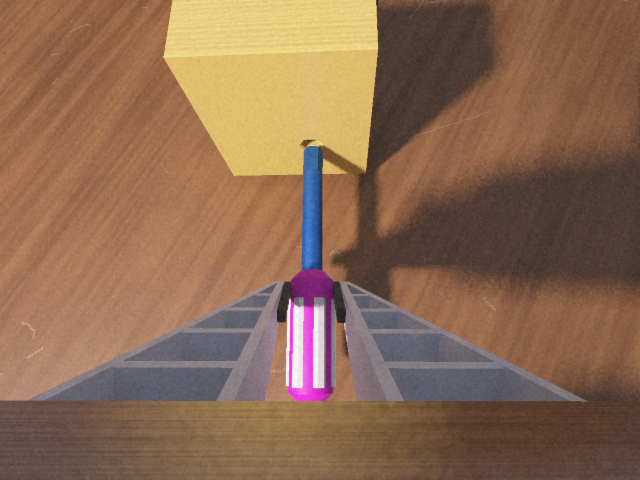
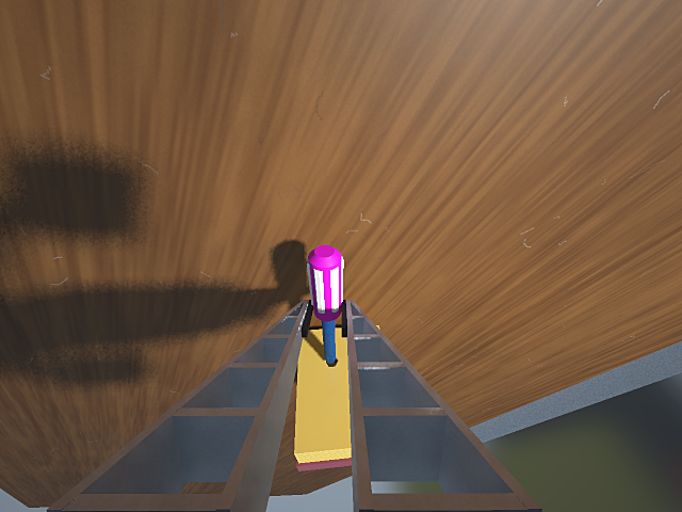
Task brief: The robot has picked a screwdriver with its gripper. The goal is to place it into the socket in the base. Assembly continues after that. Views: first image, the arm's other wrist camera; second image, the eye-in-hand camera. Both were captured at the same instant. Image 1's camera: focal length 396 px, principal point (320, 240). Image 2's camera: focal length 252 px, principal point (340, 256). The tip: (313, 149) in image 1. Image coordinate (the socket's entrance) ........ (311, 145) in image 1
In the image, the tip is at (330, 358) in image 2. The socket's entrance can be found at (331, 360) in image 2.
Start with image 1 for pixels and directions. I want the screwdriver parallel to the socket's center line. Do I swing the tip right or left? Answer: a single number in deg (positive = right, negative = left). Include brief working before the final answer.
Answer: Tip at (313, 149)
50 mm back along its center line: (311, 277)
If it were straight, that would be at (310, 276)
The difference has a component of 1.1 px right
At about 2.84 px/mm, that's 1.1 / 2.84 = 0.4 mm
Its tail end leans asin(0.4 / 50) = 0° that way
Final answer: 0
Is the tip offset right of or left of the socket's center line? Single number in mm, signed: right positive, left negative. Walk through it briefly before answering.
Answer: Tip at (313, 149), socket at (311, 145)
Gap along the axis ≈ 1.7 mm
Pushed straight in, it lands at (313, 145)
Its miss has a component of 2.1 px right
Scale that way ≈ 2.57 px/mm
Offset = 2.1 / 2.57 = 0.8 mm
Final answer: 0.8
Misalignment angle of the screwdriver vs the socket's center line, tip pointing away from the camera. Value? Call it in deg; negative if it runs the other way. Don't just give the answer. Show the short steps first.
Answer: If it were straight, the screwdriver would be seen about 60° from end-on
It's seen about 62° from end-on
Its tail end leans 62 - 60 = 2° away from the camera, so its tip points toward the camera
Final answer: -2
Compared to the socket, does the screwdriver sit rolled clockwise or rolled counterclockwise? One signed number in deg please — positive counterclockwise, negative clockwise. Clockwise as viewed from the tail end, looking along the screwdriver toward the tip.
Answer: -5
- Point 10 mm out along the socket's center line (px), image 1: (310, 168)
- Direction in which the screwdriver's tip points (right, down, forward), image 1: [0.00, -0.96, 0.26]
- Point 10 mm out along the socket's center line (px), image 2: (331, 353)
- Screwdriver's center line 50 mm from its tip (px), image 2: (327, 311)
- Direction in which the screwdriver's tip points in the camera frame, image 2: [0.00, 0.77, 0.63]
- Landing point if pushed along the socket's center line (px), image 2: (330, 360)
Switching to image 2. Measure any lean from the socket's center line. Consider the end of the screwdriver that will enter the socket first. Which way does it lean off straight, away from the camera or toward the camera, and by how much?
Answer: Toward the camera, 2°
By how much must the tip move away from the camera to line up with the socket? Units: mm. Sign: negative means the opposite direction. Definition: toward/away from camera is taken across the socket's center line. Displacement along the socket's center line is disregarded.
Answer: -0.4
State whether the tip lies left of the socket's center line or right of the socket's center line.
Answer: Left
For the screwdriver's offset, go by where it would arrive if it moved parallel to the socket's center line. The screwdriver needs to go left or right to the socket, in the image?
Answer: Right
